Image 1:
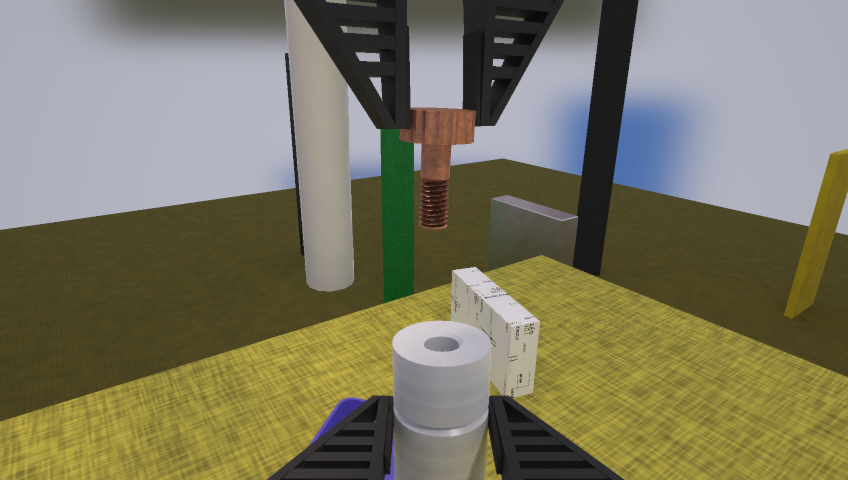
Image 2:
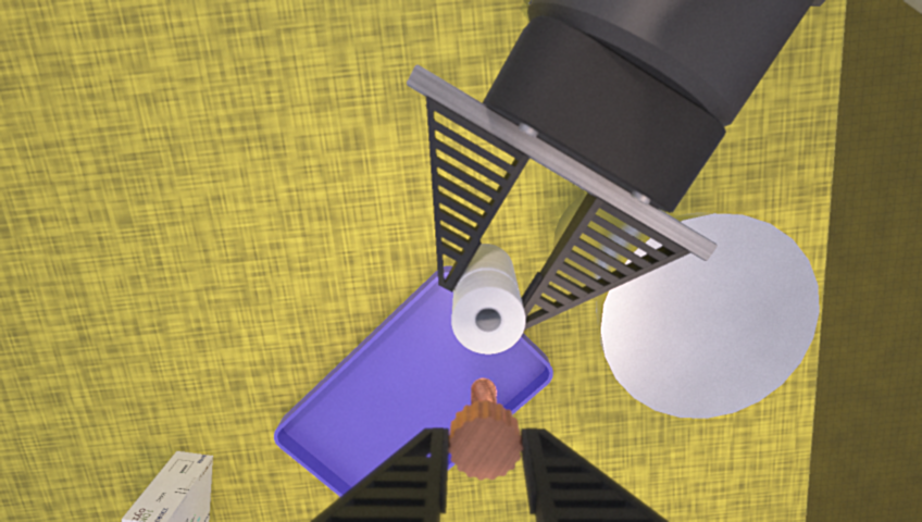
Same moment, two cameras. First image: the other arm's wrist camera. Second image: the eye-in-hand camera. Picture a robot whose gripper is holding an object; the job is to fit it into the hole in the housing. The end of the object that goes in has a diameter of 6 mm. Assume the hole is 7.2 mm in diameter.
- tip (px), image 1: [432, 226]
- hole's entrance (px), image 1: [441, 341]
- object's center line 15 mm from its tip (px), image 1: [436, 152]
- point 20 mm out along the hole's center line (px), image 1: [442, 246]
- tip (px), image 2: [483, 388]
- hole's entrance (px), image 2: [488, 321]
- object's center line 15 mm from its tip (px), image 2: [484, 425]
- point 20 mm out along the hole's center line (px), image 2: [491, 358]
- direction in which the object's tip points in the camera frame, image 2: [0.03, -0.28, 0.96]
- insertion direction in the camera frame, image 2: [0.02, -0.33, 0.95]
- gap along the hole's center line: 22 mm
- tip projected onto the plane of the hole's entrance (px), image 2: [481, 343]
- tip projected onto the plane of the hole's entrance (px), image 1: [432, 326]

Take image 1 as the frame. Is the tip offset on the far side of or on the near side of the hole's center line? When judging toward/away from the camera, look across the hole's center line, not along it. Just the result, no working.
far side

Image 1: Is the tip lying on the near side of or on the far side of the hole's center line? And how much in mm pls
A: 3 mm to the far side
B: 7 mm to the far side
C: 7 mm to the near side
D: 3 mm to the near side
B

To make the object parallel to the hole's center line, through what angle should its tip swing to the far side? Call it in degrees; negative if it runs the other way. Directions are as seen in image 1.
-1.9

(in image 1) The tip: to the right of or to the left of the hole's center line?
left

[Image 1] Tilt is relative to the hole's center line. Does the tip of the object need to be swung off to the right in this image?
Yes.

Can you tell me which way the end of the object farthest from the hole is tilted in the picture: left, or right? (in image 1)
Right
